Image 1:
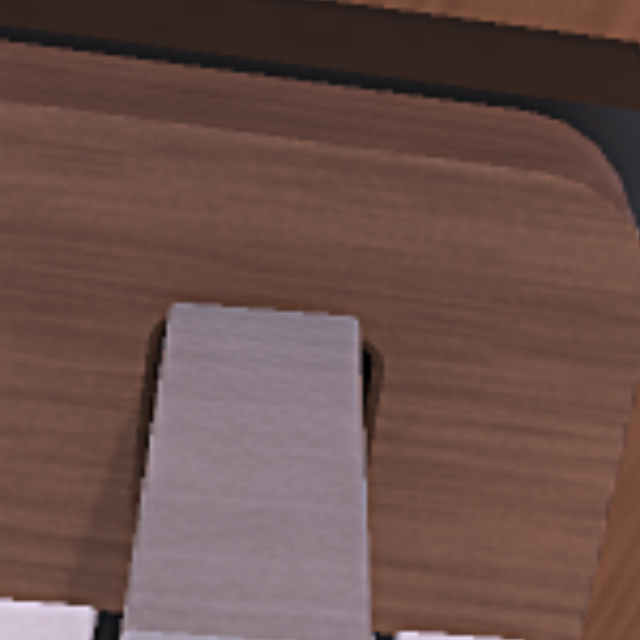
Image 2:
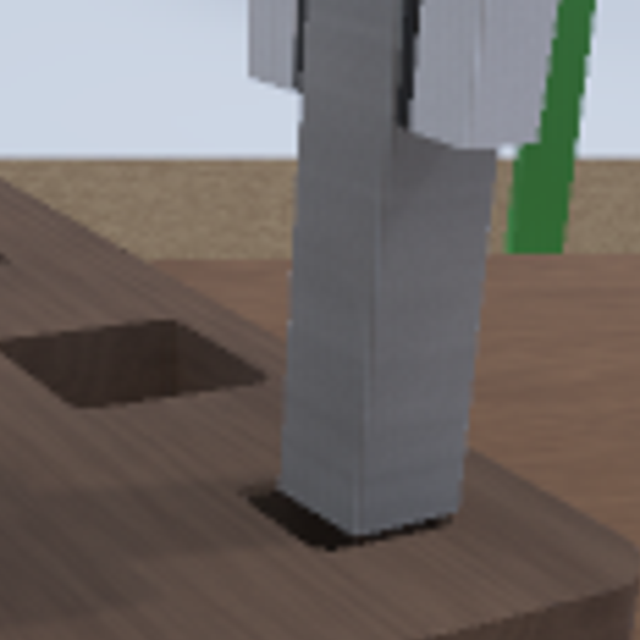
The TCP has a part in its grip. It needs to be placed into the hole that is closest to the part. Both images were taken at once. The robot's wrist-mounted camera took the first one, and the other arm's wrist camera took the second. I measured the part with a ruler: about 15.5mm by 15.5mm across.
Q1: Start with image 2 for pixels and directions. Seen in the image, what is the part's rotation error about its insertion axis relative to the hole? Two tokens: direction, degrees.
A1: anticlockwise 3

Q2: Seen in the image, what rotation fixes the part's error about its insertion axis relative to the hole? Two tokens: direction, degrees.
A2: clockwise 3

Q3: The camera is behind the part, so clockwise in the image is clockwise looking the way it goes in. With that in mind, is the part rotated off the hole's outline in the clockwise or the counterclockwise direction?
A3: It's rotated off in the counterclockwise direction.

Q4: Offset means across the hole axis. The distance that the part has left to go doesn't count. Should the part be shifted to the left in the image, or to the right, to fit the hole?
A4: It should be shifted to the left.

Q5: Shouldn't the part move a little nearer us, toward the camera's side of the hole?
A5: Yes
